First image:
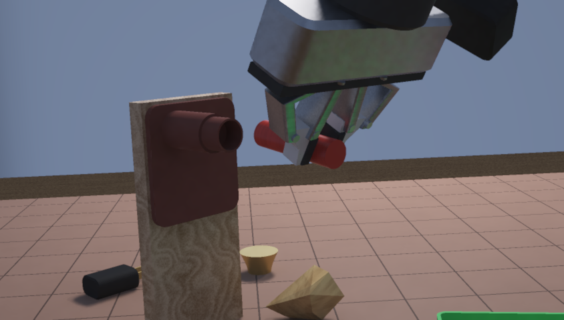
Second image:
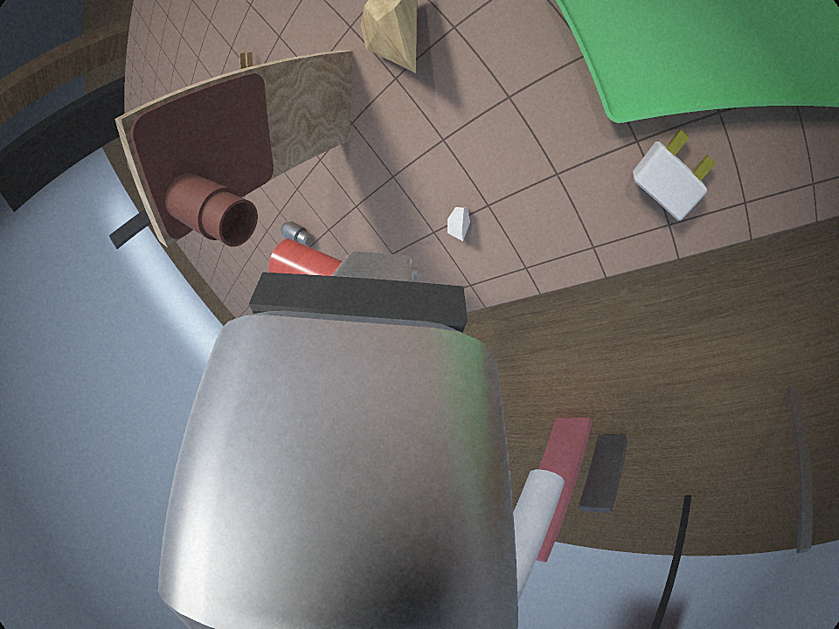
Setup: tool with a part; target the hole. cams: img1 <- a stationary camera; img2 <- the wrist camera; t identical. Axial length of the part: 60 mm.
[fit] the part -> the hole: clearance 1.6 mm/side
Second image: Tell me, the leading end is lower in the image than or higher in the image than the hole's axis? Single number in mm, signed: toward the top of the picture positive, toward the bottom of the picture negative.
-4.4

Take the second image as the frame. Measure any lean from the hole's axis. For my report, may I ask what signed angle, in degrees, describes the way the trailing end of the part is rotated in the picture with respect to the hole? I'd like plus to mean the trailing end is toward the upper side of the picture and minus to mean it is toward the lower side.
+3°

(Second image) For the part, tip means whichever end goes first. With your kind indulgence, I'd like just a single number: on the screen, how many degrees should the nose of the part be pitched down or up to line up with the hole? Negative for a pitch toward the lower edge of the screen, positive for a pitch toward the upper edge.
+3°

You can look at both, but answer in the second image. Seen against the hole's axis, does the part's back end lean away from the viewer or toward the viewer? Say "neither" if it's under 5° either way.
Away

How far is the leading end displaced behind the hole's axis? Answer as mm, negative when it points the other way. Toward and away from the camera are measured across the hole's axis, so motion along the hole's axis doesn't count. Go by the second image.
-0.6

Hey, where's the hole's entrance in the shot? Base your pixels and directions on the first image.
[230, 135]

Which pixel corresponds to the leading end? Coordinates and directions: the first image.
[264, 133]

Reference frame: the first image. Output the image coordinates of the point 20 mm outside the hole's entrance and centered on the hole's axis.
[251, 137]

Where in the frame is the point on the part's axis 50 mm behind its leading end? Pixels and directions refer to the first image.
[323, 150]

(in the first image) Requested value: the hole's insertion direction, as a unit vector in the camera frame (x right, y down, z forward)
[-0.71, -0.10, 0.70]

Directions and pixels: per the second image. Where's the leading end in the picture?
[282, 258]

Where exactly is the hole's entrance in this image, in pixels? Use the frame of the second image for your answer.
[239, 223]

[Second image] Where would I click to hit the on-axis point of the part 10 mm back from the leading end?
[303, 267]

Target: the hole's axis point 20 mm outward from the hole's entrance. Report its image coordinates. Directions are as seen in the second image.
[267, 237]

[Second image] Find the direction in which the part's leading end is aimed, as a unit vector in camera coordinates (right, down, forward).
[-0.91, -0.41, 0.11]

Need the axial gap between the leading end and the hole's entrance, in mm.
33.2 mm

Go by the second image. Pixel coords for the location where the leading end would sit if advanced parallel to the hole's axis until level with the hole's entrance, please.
[233, 232]

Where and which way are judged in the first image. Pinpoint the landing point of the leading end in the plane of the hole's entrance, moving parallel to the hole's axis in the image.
[227, 129]

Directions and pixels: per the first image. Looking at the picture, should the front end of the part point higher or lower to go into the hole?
lower

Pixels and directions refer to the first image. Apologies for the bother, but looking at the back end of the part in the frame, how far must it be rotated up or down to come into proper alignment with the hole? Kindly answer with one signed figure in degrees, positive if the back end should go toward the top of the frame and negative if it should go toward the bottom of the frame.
+7°

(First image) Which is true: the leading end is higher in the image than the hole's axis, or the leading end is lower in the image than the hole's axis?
Higher

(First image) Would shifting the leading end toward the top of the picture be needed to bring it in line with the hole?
No
